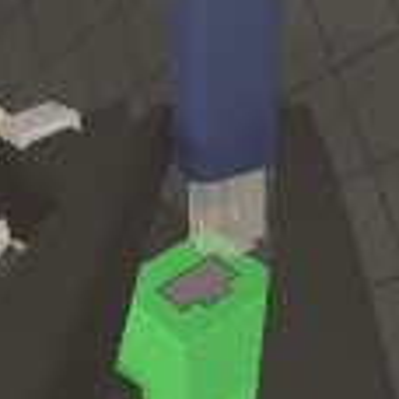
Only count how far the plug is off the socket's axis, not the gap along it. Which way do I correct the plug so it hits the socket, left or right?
left
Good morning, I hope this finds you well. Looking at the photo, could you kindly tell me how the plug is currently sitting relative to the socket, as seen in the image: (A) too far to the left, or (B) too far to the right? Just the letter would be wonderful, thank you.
B
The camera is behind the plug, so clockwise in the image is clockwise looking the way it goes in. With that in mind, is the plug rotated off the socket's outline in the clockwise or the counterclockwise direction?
It's rotated off in the clockwise direction.
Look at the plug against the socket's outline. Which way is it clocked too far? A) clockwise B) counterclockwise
A
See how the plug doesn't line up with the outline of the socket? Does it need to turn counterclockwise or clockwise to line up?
counterclockwise
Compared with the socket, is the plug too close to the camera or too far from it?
Too far
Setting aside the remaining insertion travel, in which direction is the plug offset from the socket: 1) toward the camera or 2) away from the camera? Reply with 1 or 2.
2
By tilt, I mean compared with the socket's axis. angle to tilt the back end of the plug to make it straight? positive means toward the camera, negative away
+2°
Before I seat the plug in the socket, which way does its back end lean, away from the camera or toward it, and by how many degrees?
Away from the camera, by 2 degrees.
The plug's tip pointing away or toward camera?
toward
